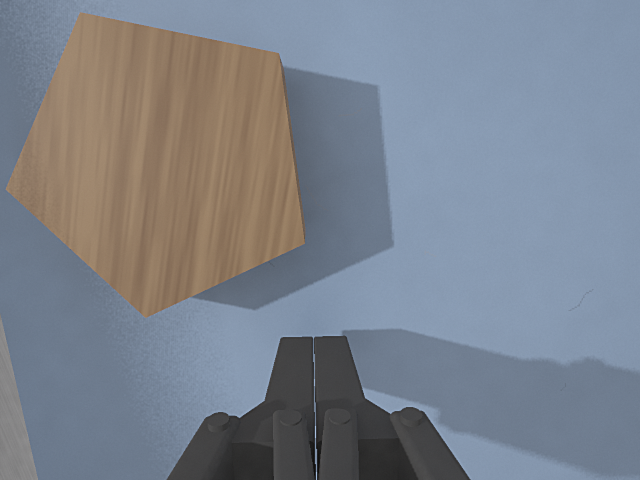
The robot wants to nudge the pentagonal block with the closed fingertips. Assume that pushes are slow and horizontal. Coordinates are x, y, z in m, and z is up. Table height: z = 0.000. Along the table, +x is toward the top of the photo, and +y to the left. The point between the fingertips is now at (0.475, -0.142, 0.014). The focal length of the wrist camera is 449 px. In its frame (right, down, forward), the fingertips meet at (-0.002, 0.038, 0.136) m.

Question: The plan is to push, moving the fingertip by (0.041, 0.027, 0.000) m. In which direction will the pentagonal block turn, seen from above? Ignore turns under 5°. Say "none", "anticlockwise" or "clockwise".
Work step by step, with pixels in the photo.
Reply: The push goes from (314, 364) to (218, 231).
In the photo, it goes mostly up.
The center of mass is at (176, 167).
The push's line passes through the center of mass.
Pushing up, through the center of mass, slides it with almost no turn.
Answer: none
